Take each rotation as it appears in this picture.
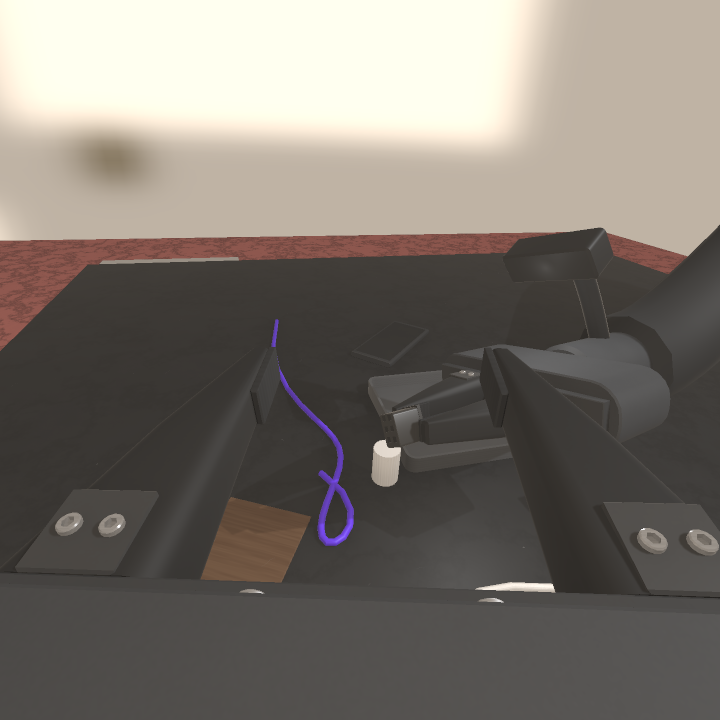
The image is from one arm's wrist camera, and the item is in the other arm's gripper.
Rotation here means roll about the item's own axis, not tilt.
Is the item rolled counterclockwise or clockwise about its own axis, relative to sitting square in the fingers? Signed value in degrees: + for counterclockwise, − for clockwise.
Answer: 20

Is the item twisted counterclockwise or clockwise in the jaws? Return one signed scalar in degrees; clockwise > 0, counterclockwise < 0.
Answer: -20
